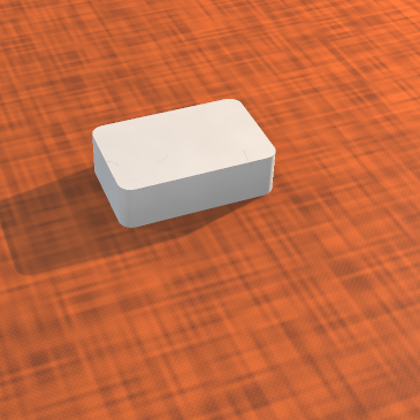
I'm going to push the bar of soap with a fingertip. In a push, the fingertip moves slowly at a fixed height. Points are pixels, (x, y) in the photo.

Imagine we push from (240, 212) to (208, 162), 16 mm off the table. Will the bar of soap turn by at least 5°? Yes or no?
Yes
